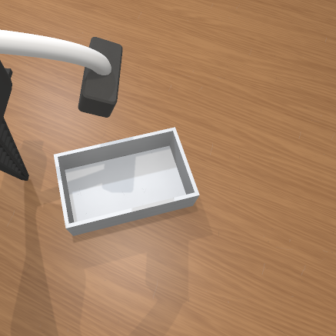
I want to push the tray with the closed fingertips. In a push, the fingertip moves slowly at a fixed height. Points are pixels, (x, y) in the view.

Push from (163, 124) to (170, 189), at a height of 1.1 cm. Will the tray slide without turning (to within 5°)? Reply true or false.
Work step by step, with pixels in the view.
In the view, it goes mostly down.
The center of mass is at (125, 182).
The push's line passes right of the center of mass.
Pushing down, right of the center of mass, turns it clockwise.
Answer: false
